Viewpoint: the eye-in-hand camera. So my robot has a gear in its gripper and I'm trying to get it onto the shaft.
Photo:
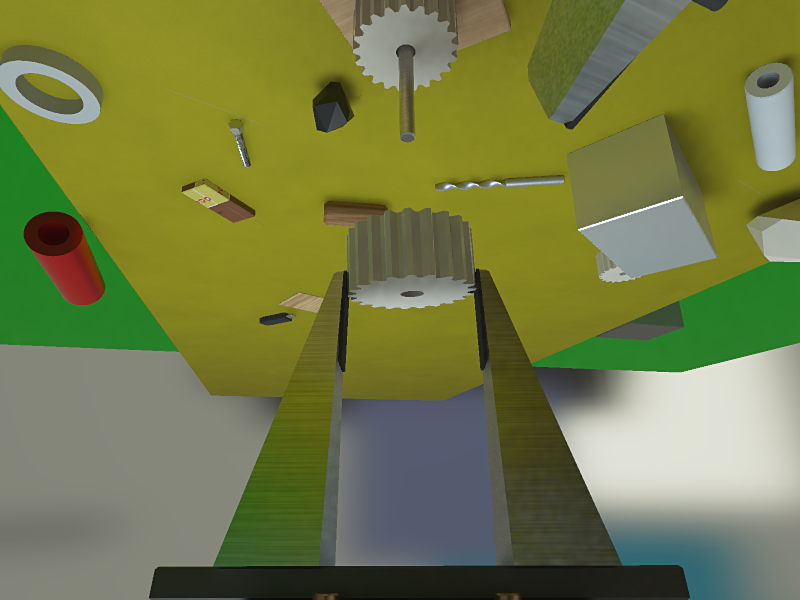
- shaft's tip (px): (407, 138)
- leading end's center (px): (408, 234)
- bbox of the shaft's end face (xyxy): [401, 134, 413, 142]
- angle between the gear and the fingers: 14°
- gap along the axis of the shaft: 35 mm
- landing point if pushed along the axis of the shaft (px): (406, 135)

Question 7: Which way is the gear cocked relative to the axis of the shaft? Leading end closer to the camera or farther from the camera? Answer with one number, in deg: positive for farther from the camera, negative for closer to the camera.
-5

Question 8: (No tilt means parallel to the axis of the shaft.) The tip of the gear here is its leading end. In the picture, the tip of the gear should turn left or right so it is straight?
right

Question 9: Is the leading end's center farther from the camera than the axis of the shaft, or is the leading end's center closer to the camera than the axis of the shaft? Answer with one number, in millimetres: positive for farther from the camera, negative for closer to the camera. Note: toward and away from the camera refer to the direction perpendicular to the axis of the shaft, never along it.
-1
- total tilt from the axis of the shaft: 5°
